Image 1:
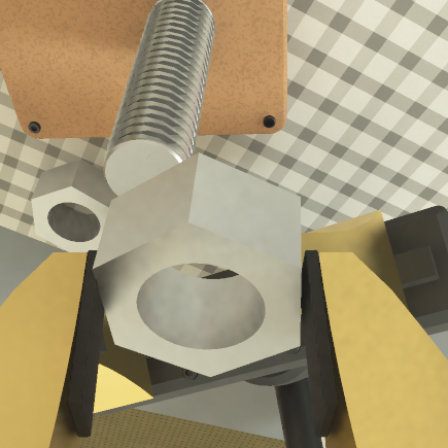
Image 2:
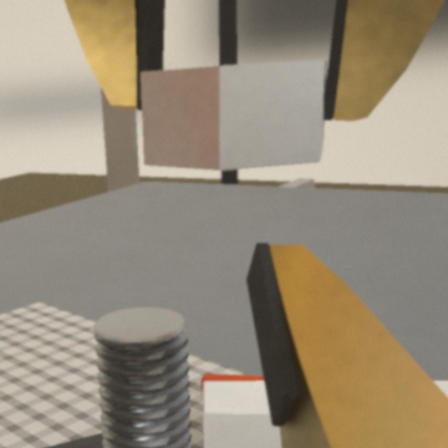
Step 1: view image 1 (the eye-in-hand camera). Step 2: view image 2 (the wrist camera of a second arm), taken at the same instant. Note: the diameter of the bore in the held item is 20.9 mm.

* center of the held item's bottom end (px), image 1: [209, 238]
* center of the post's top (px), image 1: [145, 177]
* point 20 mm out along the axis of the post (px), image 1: [130, 238]
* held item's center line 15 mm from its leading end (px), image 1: [201, 300]
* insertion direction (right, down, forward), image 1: [0.10, -0.76, 0.65]
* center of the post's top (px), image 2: [139, 321]
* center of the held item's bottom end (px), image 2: [235, 158]
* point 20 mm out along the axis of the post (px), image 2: [134, 226]
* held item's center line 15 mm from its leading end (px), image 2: [236, 77]
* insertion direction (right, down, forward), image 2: [0.08, 0.95, 0.32]
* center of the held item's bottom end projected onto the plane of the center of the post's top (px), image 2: [236, 308]
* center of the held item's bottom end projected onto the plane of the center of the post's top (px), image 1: [222, 134]
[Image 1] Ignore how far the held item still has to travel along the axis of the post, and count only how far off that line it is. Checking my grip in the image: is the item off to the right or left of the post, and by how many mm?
Right, 15 mm
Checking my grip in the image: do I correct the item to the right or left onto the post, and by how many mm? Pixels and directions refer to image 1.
Left, 15 mm
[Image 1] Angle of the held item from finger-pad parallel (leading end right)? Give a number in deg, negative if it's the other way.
5
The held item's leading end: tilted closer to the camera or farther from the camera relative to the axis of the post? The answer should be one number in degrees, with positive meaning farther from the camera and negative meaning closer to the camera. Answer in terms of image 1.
1
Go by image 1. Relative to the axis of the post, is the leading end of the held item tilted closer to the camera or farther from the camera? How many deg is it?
farther, 1 deg
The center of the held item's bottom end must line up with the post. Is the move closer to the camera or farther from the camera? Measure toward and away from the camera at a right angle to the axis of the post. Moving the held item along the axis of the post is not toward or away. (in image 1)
farther
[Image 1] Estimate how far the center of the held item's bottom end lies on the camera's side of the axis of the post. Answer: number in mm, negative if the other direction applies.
15
